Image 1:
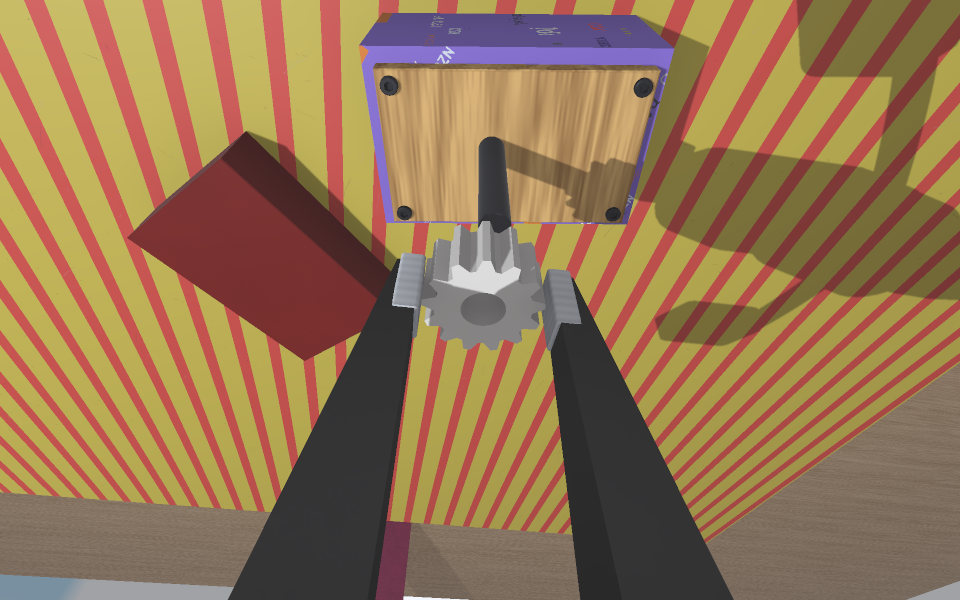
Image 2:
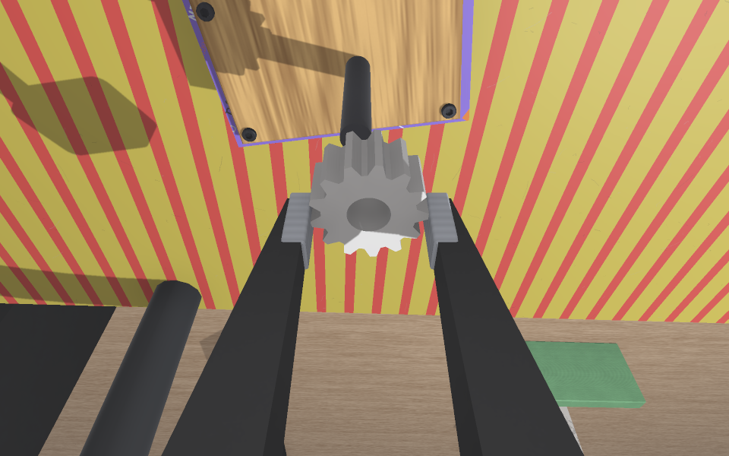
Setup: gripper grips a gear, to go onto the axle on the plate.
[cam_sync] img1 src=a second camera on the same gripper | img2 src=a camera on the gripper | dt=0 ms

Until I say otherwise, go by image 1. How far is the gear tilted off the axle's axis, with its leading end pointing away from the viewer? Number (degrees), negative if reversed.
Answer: 0.0
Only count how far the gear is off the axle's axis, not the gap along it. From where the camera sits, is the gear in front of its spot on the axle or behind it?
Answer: in front
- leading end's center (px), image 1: [482, 268]
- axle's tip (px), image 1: [494, 227]
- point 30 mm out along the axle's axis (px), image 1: [497, 289]
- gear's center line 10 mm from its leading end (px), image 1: [483, 292]
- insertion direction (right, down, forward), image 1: [0.00, -0.68, 0.73]
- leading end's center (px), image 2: [368, 177]
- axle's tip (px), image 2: [355, 138]
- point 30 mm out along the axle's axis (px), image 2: [354, 194]
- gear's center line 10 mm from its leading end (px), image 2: [368, 199]
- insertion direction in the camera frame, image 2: [0.00, -0.68, 0.73]
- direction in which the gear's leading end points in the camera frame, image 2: [0.00, -0.68, 0.73]
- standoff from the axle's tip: 22 mm
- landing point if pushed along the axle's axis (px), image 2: [367, 138]
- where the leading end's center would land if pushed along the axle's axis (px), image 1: [482, 225]
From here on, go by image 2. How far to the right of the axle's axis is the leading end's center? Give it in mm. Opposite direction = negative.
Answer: 4
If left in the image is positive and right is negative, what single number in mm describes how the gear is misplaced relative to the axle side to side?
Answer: -4 mm
